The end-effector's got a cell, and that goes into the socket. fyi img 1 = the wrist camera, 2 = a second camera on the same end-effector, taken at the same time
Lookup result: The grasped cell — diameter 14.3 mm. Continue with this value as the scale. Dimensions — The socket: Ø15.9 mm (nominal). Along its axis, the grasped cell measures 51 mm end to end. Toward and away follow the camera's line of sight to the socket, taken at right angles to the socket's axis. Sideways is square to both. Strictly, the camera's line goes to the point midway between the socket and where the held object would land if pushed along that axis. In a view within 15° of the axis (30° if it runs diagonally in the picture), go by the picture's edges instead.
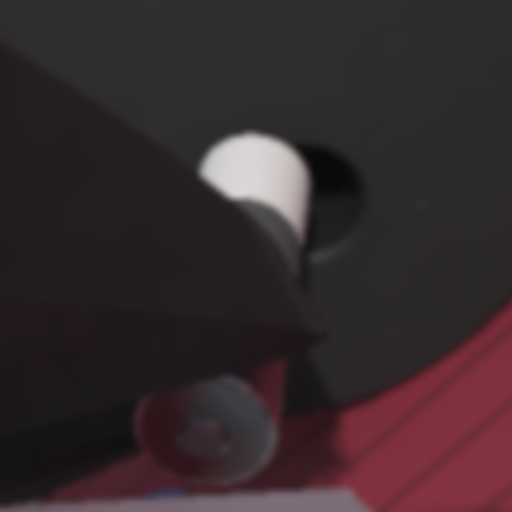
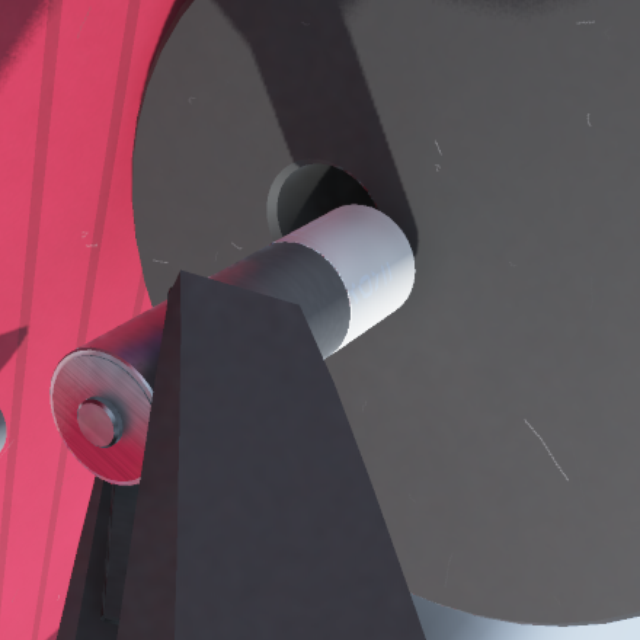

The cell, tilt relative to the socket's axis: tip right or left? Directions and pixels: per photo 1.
Right

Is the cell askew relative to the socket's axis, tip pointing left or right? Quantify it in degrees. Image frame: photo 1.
5.0° right

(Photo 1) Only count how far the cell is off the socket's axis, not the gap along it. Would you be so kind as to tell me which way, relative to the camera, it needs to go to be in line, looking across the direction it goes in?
Away from the camera

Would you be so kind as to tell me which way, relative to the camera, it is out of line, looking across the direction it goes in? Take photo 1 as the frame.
Toward the camera

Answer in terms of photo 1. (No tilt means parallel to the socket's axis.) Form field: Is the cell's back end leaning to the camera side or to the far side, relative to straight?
The back end leans 3.8° to the far side.

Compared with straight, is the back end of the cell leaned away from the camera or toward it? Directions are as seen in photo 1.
Away from the camera

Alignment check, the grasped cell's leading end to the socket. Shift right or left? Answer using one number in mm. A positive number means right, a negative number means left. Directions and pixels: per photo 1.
6

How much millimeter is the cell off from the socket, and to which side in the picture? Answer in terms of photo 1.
6 mm to the left
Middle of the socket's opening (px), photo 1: x=303, y=204
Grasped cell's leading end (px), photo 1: x=254, y=184
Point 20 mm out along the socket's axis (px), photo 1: x=306, y=278
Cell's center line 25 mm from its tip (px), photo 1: x=232, y=291
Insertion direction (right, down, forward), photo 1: [0.02, -0.49, 0.87]
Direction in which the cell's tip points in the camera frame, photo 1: [0.11, -0.54, 0.83]
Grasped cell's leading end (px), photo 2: x=363, y=260
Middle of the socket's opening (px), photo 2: x=324, y=226
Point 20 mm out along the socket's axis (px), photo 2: x=228, y=289
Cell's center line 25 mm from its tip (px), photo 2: x=249, y=330
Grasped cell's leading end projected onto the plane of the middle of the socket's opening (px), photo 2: x=376, y=251
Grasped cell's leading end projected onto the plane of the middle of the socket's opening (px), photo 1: x=254, y=174

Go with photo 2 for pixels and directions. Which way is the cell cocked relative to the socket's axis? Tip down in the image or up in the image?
Down

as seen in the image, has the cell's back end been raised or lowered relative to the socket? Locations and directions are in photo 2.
it's been raised.
